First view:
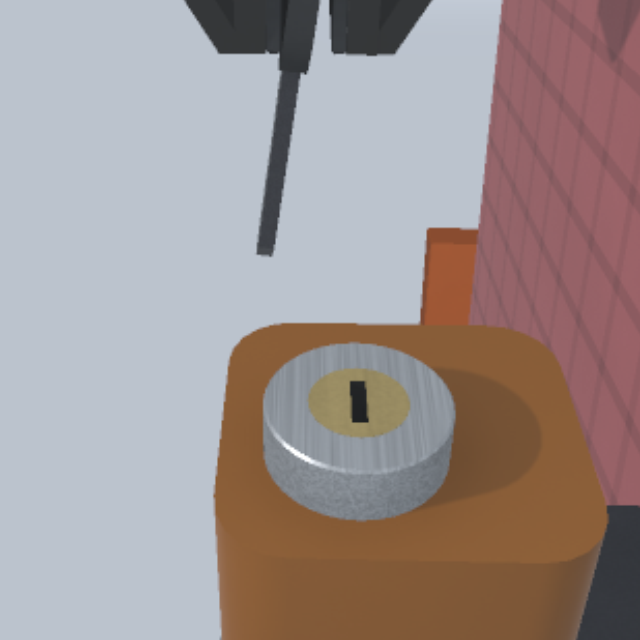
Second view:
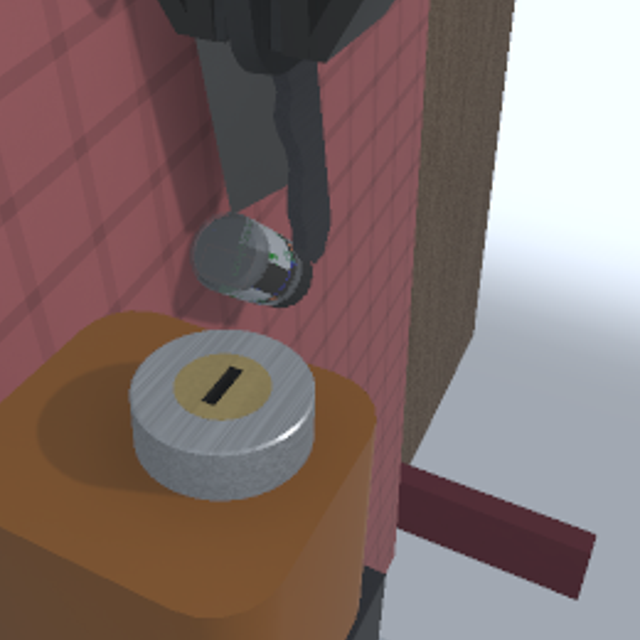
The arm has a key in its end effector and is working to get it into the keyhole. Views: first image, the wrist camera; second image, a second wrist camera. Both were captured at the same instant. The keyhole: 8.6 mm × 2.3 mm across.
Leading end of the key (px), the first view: (264, 250)
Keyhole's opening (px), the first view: (358, 401)
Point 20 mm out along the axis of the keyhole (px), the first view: (365, 284)
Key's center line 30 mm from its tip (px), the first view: (298, 17)
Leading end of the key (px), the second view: (312, 256)
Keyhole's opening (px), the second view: (222, 385)
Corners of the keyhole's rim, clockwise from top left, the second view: (230, 365), (243, 370), (214, 406), (200, 401)
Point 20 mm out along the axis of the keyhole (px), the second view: (219, 271)
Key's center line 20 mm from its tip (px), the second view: (297, 107)
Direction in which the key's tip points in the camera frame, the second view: [0.12, 0.86, 0.50]
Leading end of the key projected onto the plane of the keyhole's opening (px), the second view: (306, 409)
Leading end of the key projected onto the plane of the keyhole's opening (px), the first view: (266, 405)
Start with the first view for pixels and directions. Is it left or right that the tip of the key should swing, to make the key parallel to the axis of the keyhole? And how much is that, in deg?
Right, 7°
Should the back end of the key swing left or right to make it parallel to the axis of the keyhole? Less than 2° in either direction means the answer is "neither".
Left
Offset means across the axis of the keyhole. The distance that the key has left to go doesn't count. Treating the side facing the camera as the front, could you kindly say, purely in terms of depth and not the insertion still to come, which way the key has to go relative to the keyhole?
Toward the back
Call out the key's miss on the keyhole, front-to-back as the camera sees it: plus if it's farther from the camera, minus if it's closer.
-1.4 mm
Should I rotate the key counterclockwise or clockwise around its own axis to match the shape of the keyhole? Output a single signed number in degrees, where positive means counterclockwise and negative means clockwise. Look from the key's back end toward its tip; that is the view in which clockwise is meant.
0
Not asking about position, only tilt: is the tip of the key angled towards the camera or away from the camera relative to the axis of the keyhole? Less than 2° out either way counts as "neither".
neither
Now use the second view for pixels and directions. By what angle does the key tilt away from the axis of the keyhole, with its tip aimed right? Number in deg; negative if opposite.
7
